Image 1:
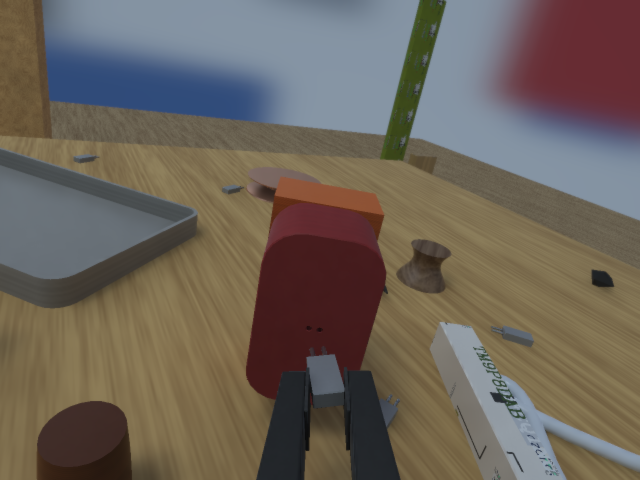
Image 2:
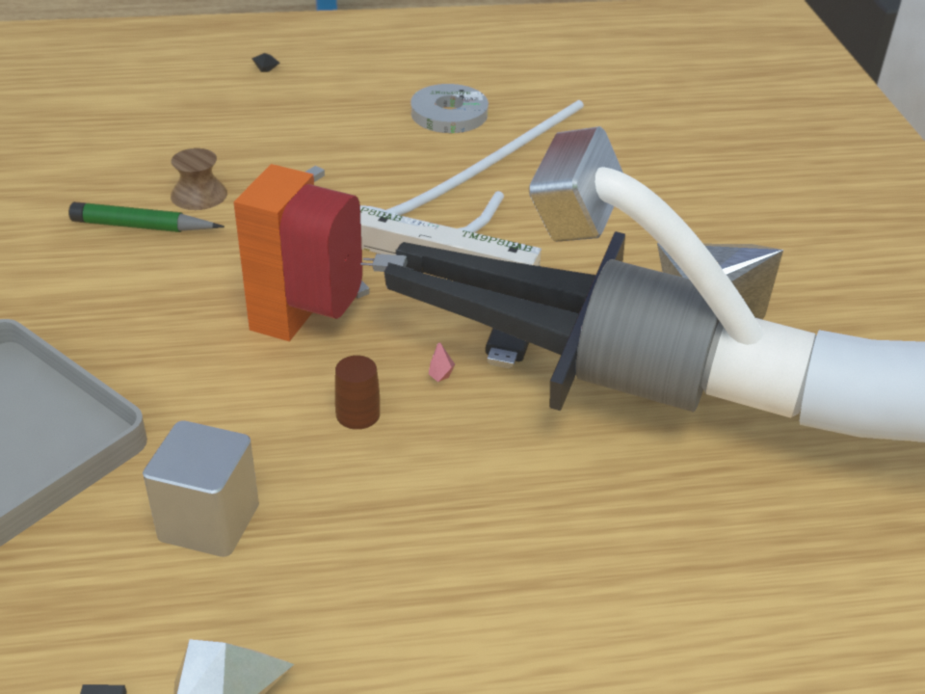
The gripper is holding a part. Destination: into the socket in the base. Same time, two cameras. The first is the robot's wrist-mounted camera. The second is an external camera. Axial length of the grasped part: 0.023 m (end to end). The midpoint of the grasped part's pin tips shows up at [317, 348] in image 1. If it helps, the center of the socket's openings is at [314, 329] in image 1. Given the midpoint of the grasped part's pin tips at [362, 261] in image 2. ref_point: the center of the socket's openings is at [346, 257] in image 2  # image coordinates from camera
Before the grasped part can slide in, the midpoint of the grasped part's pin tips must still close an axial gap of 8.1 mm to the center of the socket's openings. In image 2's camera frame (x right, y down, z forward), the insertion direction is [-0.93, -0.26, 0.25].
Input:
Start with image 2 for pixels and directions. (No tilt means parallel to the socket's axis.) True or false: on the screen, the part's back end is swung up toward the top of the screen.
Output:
True
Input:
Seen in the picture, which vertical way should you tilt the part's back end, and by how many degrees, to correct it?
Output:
Down, 10°
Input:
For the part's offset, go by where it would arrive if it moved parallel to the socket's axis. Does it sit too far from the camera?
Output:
Yes.
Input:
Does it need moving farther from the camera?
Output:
No.
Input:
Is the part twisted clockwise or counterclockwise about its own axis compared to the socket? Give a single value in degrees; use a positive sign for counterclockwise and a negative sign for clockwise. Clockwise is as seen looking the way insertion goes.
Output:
12
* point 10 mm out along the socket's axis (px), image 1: [314, 350]
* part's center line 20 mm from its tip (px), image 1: [327, 392]
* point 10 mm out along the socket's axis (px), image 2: [364, 262]
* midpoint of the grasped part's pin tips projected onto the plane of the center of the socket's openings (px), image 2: [348, 257]
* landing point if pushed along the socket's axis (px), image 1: [317, 332]
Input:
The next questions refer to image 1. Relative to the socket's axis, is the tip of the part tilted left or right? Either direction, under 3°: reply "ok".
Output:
left
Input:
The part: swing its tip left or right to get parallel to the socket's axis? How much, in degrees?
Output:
right, 7°
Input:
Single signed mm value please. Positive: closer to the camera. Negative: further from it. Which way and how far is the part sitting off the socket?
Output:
-1
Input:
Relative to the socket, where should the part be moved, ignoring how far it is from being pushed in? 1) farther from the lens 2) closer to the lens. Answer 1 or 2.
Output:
2
